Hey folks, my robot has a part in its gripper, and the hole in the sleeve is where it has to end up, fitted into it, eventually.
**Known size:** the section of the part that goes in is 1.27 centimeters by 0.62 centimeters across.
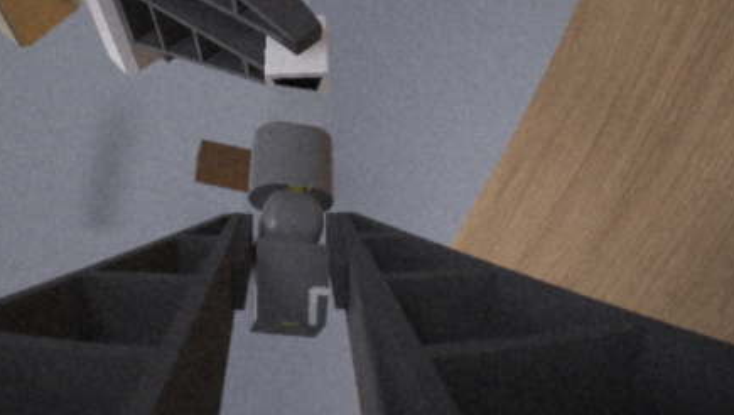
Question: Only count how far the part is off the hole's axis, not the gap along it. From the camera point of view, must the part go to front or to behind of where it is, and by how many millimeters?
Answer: To behind, 6.8 mm
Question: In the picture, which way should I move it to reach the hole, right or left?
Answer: right
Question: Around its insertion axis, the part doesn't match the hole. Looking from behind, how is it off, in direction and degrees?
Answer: Clockwise by 15°
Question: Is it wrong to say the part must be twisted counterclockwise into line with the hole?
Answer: No
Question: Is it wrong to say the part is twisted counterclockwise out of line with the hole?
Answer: Yes
